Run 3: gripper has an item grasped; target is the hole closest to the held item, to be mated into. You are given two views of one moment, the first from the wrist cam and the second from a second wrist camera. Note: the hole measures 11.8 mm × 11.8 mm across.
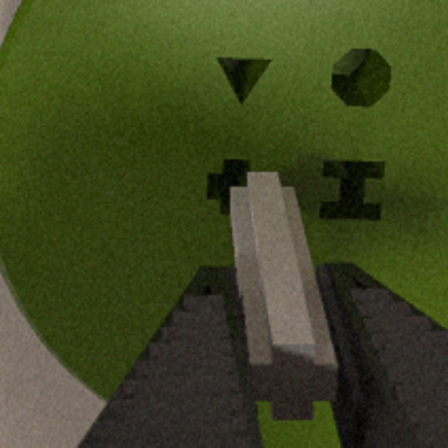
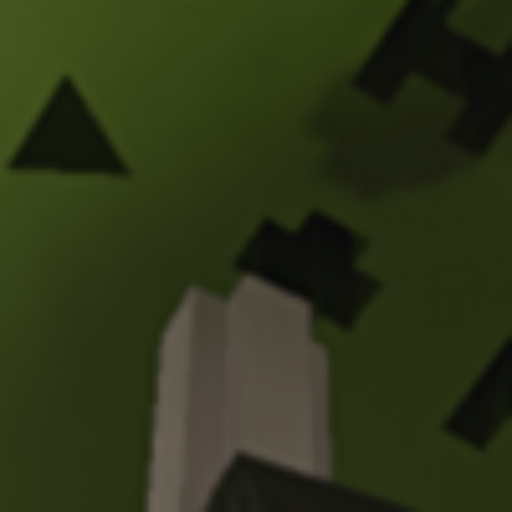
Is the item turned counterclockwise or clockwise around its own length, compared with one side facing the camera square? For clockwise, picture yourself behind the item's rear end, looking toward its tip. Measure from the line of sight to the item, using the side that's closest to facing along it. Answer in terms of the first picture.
clockwise

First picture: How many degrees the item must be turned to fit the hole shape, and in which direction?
4° clockwise

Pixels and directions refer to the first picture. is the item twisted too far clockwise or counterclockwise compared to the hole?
counterclockwise

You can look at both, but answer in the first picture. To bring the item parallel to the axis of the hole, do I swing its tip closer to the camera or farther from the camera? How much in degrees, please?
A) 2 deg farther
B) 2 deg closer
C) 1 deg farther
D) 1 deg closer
A

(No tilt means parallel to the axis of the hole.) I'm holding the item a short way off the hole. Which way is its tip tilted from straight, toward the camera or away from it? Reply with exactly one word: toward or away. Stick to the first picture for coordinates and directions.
toward

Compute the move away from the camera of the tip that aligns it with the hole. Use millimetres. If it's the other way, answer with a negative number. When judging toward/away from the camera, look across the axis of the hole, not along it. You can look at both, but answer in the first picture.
5.9

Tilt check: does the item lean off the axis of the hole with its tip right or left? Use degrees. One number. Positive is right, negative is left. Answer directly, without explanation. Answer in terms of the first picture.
4

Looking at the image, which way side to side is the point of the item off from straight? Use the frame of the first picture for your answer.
Right
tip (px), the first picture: (261, 200)
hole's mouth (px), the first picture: (236, 187)
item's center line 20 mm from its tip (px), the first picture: (274, 270)
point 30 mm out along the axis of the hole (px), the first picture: (258, 276)
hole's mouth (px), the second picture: (307, 275)
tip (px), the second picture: (244, 342)
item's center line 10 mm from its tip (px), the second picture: (241, 433)
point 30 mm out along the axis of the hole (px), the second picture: (308, 510)
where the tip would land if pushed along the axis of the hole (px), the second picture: (250, 219)
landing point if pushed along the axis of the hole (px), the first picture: (248, 155)

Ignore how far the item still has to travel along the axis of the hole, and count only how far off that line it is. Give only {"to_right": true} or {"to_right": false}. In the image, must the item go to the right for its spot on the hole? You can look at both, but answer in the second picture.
{"to_right": true}

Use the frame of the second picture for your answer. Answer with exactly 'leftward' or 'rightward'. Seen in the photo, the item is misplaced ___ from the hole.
leftward

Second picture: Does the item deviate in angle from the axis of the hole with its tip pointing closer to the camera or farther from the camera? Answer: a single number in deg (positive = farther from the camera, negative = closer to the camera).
-4

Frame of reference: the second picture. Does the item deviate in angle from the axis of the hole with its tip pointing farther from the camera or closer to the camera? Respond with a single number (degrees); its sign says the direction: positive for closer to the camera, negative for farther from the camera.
4
